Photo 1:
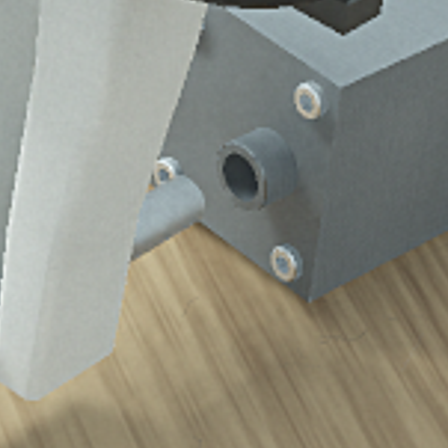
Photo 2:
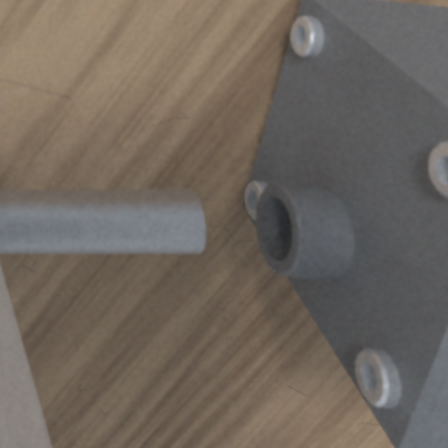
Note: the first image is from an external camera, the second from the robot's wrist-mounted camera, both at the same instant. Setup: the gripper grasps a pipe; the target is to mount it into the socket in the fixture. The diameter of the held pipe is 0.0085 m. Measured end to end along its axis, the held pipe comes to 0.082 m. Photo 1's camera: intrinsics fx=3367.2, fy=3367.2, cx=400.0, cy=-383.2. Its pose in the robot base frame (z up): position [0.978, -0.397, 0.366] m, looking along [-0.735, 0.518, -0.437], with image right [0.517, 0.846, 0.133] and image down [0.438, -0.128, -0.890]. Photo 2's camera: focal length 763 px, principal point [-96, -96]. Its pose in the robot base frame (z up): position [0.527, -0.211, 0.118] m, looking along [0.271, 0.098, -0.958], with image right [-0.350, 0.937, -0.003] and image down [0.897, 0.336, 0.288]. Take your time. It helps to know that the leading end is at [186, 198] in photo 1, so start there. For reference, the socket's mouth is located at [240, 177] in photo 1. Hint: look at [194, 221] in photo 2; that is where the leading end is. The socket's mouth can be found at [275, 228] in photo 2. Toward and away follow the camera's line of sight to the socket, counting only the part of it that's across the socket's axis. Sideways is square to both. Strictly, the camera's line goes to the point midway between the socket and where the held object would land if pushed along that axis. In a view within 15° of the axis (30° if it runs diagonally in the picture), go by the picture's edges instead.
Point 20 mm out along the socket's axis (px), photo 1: [153, 218]
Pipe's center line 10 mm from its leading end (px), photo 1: [146, 222]
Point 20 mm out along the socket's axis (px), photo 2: [141, 214]
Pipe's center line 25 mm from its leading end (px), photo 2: [21, 221]
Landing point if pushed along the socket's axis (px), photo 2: [278, 229]
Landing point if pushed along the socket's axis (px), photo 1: [239, 173]
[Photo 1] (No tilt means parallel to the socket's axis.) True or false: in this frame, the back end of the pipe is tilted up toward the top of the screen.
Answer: False
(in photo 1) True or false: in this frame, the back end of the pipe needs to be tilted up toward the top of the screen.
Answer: True
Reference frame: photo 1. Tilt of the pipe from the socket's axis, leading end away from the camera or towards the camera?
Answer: Away
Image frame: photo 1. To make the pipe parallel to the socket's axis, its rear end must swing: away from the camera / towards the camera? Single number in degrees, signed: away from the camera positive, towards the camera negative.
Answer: 5
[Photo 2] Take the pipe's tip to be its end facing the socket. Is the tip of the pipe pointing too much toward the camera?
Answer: Yes
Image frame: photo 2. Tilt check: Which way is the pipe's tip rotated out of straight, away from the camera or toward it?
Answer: The tip is rotated 4° toward the camera.
